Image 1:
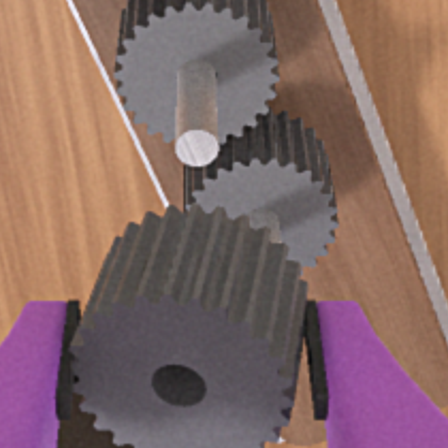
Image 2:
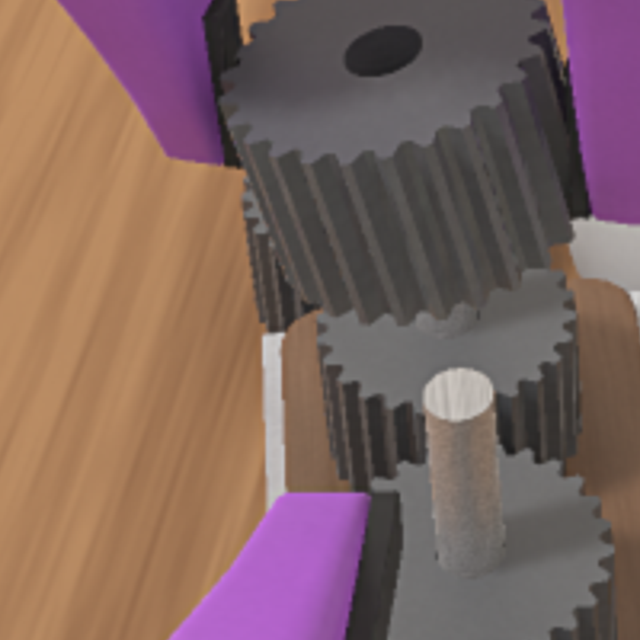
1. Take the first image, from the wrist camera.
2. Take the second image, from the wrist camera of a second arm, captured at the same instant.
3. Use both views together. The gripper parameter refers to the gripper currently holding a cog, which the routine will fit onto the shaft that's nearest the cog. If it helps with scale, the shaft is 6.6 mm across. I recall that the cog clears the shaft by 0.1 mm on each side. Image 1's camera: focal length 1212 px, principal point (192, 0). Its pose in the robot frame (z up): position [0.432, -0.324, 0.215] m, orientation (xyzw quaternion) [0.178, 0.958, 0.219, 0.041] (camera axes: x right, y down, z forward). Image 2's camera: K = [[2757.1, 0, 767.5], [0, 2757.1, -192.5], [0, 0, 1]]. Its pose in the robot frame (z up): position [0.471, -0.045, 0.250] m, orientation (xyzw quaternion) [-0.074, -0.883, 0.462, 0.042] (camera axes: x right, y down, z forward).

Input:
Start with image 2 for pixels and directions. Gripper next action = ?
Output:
Swing the cog's rear end 11° right and 3° towards the camera, pivoting on its leading end. Shift the cog 0.6 mm right and 4.6 mm away from the camera. Then push it straight on.
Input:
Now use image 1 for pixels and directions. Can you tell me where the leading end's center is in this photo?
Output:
(205, 289)
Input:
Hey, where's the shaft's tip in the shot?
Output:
(197, 148)
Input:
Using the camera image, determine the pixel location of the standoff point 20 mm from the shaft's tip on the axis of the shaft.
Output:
(197, 226)
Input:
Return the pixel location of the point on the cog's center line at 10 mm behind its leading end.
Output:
(191, 340)
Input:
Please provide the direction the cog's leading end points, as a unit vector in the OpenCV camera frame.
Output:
[0.19, -0.44, 0.88]
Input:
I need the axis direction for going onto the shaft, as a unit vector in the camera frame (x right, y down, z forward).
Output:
[0.00, -0.43, 0.90]
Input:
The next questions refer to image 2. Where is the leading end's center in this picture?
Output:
(436, 209)
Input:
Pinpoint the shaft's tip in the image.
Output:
(458, 394)
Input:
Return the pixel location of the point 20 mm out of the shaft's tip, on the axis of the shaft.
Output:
(445, 238)
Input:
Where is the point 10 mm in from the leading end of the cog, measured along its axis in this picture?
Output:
(407, 122)
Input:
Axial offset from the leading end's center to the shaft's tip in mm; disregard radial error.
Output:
27.8 mm
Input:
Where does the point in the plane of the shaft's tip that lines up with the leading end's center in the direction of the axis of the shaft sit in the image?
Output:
(454, 431)
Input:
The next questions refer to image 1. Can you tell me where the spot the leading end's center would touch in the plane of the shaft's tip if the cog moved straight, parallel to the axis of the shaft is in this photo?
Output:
(203, 172)
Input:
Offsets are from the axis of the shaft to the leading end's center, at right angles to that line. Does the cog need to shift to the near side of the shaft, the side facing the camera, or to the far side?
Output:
near
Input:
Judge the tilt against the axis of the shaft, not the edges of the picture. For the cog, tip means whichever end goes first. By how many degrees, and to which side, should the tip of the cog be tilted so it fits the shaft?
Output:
11° to the left
